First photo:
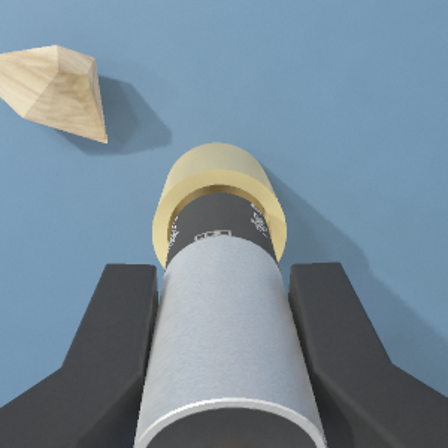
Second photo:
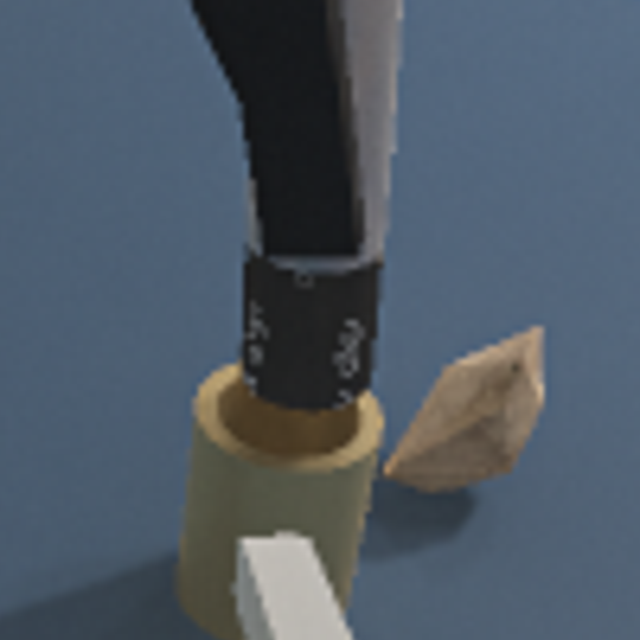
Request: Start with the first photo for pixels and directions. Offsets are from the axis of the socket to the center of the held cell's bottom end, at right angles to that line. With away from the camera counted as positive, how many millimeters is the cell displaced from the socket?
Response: -1.7 mm

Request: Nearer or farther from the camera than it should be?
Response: nearer

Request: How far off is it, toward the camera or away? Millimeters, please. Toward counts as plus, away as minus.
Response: +1.7 mm

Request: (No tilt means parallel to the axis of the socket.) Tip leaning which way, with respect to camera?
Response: Toward the camera.
